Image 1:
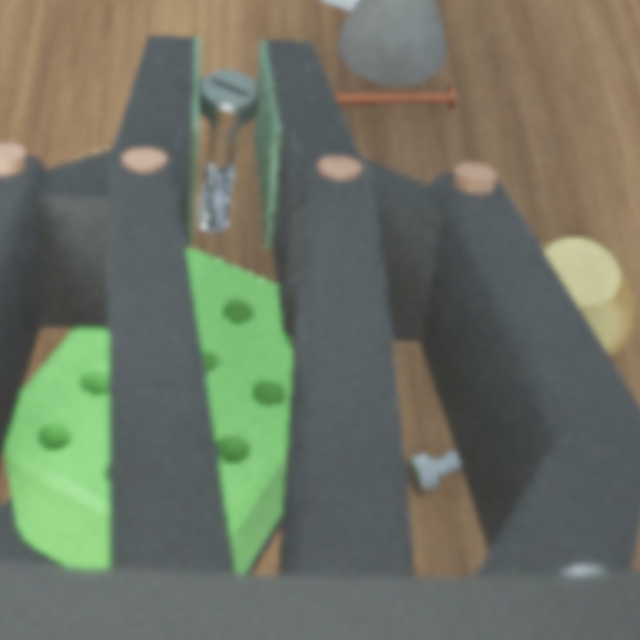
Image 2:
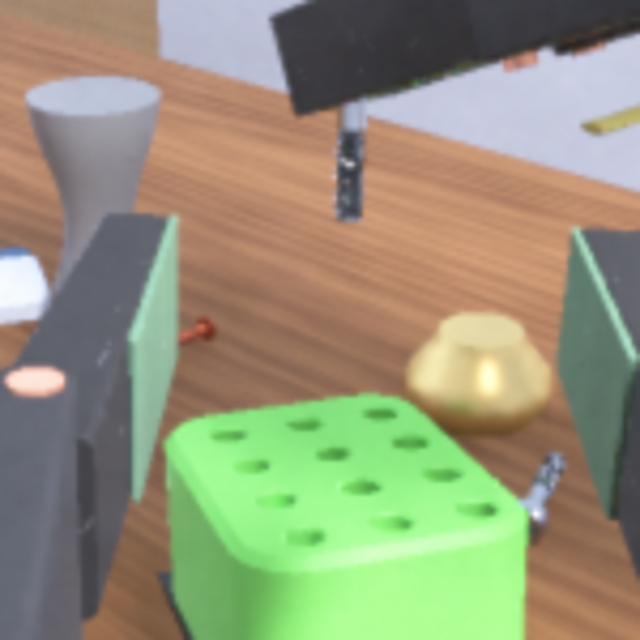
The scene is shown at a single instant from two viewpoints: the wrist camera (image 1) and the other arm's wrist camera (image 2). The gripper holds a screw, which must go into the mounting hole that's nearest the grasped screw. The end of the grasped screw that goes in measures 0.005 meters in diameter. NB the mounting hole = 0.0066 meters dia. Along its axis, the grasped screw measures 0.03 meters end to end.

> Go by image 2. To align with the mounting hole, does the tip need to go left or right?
Left
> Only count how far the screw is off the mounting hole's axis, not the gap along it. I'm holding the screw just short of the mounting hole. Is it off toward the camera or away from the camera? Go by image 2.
It's off toward the camera.
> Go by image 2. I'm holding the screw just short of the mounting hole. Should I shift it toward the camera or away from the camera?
I should shift it away from the camera.
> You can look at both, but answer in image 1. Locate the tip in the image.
(212, 223)
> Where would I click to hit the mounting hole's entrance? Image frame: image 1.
(202, 360)
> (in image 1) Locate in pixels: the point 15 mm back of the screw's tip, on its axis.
(220, 158)
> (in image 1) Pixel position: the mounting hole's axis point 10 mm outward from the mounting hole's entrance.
(204, 329)
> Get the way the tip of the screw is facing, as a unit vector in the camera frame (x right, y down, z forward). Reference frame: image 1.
[-0.04, 0.71, 0.71]
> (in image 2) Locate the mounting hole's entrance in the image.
(331, 452)
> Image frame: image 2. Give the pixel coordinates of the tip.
(348, 218)
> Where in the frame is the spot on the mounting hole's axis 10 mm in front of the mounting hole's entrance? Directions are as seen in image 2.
(331, 402)
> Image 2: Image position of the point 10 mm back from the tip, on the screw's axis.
(350, 159)
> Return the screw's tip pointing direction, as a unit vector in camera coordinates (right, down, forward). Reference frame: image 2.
[0.00, 0.93, 0.37]
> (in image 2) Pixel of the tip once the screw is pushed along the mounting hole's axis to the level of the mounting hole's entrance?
(350, 459)
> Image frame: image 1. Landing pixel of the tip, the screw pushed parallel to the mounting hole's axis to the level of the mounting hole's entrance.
(201, 378)
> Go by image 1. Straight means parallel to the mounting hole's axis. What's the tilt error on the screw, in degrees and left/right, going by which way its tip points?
2.4° left
